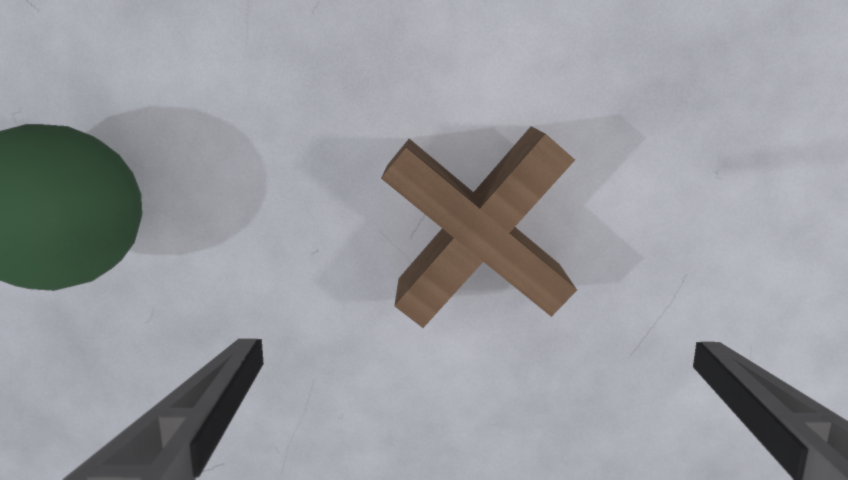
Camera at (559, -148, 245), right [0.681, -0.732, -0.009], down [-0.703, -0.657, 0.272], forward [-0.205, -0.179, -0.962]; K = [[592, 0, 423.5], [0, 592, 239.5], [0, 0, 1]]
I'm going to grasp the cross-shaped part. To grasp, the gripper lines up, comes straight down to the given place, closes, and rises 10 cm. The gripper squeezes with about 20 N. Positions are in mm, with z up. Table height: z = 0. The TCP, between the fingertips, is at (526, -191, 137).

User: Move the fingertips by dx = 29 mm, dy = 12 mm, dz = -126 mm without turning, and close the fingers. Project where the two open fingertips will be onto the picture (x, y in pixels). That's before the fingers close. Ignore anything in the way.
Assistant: (373, 137) and (594, 137)

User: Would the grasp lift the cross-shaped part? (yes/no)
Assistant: no

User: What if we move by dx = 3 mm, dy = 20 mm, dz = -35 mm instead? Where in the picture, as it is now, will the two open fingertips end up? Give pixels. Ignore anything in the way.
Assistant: (247, 231) and (591, 233)

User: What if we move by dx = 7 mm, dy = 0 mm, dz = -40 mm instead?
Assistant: (321, 263) and (650, 265)

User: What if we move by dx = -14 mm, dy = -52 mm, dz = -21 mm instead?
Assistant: (409, 476) and (747, 479)

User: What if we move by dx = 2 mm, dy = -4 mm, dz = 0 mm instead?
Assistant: (286, 355) and (716, 358)

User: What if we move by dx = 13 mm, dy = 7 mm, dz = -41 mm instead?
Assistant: (316, 229) and (648, 230)

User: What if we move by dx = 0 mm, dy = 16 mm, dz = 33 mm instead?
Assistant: (109, 386) and (721, 391)
